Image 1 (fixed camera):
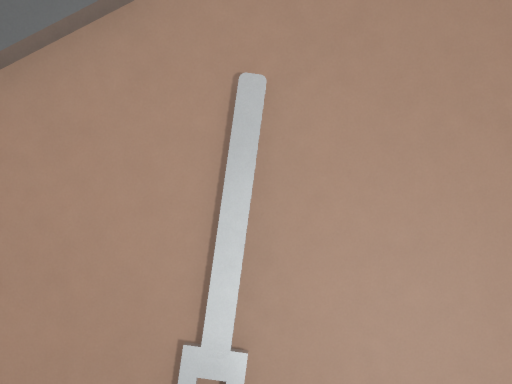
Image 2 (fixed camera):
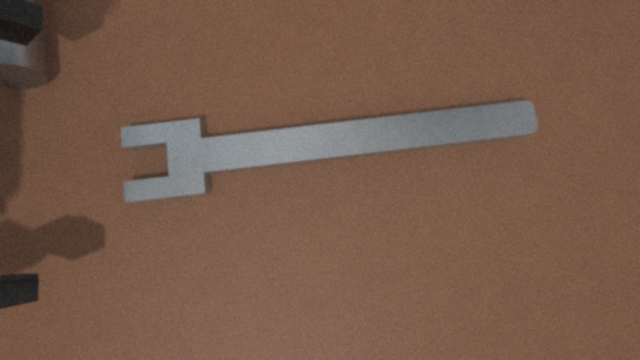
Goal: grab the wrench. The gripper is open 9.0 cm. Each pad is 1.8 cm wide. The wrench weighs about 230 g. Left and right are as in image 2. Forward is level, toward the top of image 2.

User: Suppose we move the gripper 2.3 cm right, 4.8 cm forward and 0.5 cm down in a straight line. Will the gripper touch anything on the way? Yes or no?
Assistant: No
